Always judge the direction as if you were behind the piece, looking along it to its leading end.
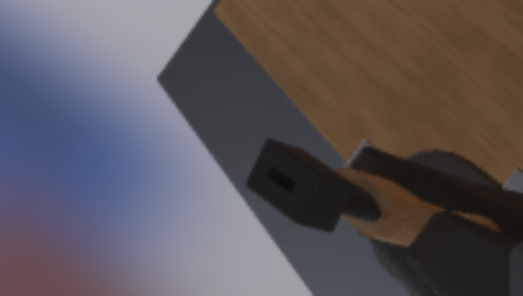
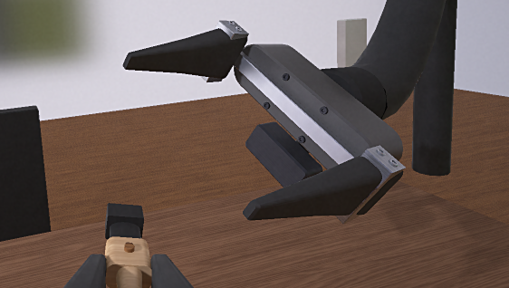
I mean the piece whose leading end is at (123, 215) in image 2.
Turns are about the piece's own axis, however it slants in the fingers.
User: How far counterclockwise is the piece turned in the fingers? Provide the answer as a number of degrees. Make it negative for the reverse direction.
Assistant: -6
